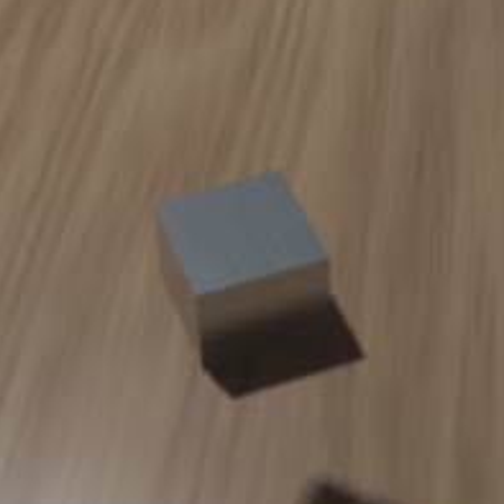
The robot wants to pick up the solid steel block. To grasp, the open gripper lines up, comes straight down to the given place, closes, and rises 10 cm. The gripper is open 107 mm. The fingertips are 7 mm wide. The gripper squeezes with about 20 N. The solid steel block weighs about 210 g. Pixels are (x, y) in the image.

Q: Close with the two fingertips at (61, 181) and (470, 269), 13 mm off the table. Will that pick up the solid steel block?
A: No.
